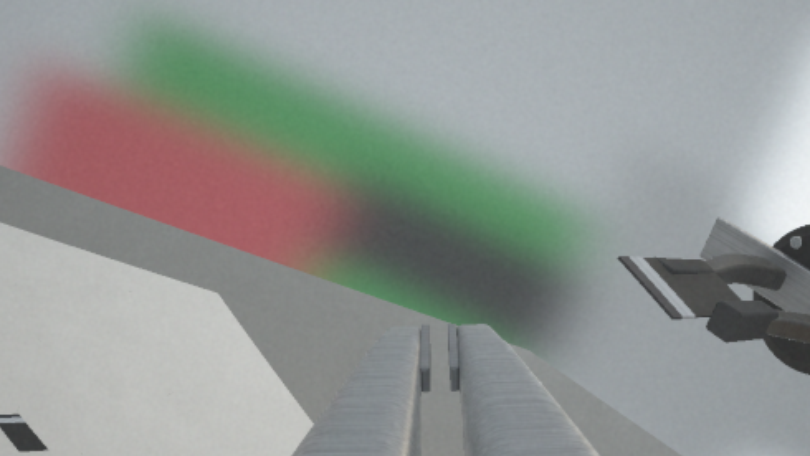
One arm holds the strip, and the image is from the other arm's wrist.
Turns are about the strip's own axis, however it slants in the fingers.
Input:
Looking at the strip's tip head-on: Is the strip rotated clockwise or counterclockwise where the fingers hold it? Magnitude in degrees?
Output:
clockwise, 13°
